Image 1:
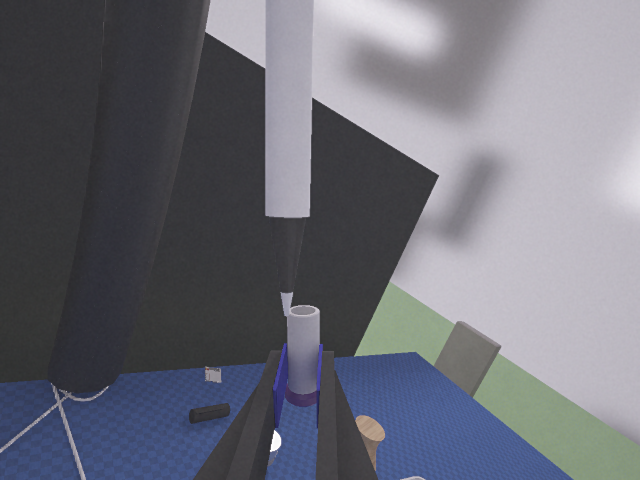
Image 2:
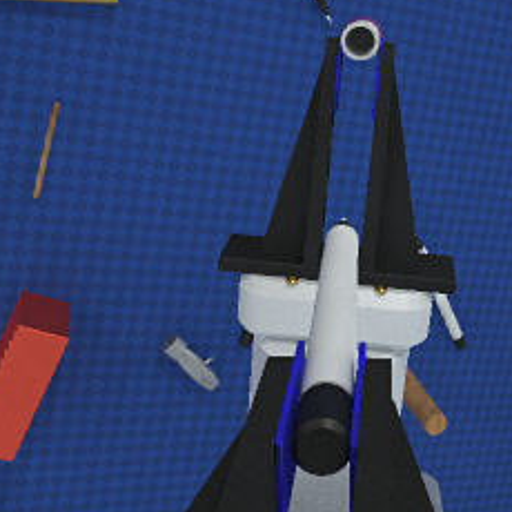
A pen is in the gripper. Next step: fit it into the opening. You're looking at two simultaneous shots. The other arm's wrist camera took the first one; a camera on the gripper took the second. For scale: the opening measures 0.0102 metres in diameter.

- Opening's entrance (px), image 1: (303,310)
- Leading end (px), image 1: (286,315)
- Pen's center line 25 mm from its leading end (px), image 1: (287,206)
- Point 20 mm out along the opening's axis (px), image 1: (302,262)
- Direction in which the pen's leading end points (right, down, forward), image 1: [-0.03, 0.99, 0.16]
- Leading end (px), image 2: (343,219)
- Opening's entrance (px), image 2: (360,41)
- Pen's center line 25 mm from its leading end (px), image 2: (341,242)
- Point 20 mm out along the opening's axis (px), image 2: (358,43)
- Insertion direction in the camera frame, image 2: [0.00, -0.15, 0.99]
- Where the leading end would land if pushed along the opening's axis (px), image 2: (346,203)
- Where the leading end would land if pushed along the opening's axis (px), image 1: (288,395)

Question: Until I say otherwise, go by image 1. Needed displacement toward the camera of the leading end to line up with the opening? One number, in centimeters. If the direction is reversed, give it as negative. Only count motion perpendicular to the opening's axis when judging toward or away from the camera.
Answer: -5.68

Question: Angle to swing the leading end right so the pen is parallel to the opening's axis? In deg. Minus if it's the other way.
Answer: +1

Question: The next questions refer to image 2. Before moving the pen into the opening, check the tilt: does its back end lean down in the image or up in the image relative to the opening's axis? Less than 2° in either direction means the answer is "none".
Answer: none

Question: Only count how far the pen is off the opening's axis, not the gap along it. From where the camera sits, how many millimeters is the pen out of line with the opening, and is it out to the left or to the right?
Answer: 4.9 mm, to the left
